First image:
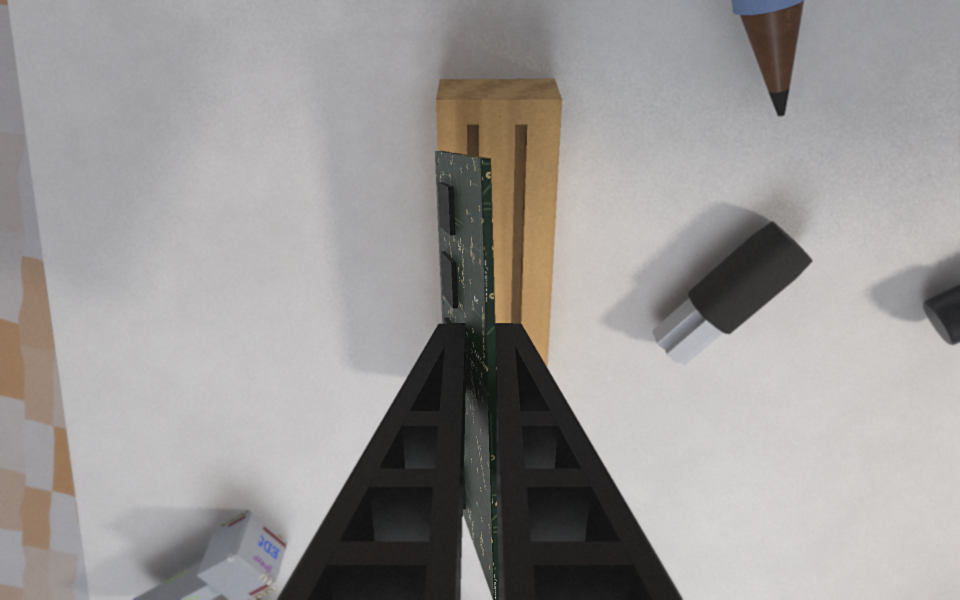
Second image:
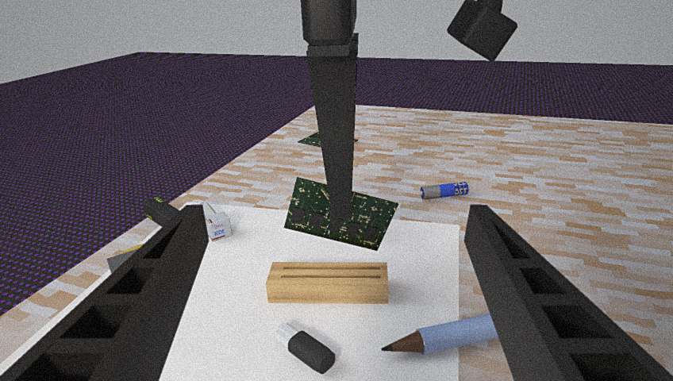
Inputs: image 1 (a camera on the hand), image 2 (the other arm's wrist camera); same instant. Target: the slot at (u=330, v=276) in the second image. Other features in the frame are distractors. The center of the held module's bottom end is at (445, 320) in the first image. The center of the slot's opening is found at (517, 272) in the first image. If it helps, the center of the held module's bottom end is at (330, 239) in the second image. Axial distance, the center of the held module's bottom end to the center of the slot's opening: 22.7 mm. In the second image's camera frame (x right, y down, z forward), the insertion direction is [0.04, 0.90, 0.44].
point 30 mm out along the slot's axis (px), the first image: (523, 339)
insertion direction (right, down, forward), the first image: [0.00, -0.51, 0.86]
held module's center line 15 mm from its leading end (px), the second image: (335, 225)
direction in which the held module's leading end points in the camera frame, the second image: [-0.25, 0.75, 0.61]
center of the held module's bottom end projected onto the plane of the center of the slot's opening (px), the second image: (332, 263)
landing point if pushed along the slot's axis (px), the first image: (449, 271)
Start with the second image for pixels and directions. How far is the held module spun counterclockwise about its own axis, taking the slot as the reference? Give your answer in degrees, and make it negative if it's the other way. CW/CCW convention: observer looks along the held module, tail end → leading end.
0
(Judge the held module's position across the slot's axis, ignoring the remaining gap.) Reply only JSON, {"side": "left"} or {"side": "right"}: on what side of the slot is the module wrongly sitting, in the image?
{"side": "right"}
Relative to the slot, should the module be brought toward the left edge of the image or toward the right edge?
It should be brought toward the left edge.
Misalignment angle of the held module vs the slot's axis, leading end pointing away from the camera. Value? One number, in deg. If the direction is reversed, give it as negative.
14
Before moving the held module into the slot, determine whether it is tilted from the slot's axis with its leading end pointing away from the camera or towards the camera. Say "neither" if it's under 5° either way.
away
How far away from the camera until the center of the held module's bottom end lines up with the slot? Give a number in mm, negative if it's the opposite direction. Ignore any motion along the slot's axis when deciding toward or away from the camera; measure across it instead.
-16.9
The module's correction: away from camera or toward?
Toward the camera.
